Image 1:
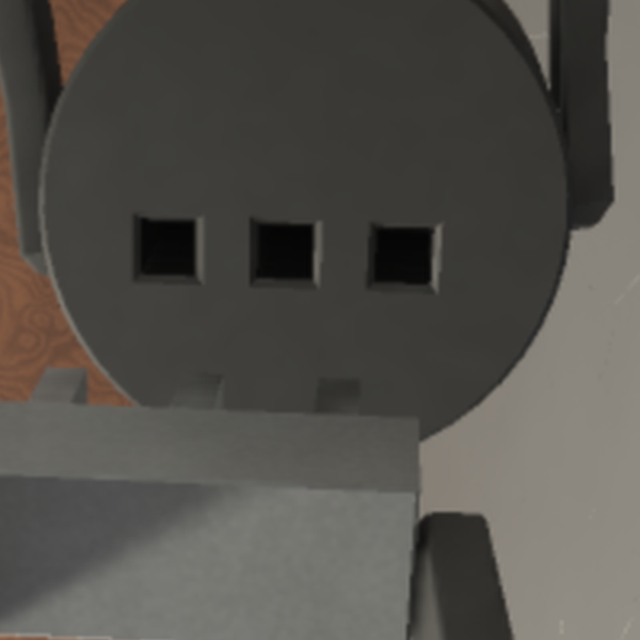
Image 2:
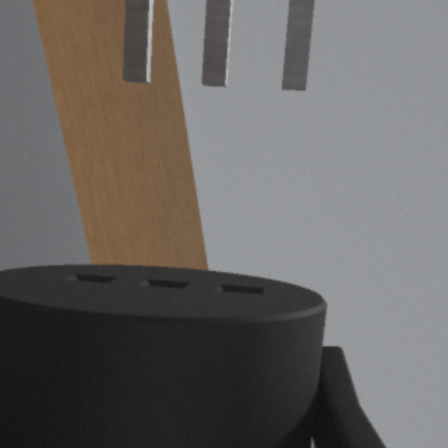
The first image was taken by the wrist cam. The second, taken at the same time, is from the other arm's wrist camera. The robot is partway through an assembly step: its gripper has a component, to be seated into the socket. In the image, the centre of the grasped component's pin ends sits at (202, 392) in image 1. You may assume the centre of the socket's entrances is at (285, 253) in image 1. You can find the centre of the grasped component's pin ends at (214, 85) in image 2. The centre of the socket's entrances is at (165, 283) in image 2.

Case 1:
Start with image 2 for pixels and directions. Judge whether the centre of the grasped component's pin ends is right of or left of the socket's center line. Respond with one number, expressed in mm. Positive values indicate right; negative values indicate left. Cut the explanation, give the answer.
+5.8

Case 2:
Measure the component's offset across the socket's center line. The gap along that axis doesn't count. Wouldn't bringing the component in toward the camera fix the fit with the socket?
Yes

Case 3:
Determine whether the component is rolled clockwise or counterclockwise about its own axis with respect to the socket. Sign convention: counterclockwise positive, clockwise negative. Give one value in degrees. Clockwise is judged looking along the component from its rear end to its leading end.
0

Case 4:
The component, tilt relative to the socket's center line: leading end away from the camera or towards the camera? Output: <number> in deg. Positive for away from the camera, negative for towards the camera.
0

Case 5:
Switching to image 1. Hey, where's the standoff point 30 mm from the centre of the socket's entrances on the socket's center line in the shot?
(264, 346)

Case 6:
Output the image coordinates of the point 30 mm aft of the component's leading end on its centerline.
(160, 531)

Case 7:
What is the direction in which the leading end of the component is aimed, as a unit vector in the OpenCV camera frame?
[0.09, -0.46, 0.88]

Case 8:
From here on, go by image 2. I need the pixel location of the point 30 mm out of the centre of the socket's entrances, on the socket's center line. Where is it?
(175, 79)

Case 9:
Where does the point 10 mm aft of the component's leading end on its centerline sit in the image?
(218, 12)

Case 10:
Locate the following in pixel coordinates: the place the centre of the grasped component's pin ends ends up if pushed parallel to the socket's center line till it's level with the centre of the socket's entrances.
(201, 282)

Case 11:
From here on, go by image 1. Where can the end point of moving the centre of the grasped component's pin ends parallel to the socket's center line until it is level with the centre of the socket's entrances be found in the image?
(231, 294)

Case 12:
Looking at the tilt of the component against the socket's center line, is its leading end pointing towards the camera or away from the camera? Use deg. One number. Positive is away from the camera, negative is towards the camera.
0

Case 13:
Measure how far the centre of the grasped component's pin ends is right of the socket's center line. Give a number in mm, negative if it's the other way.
-4.2

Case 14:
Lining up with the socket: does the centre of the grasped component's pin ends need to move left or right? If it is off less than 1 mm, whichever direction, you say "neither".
right
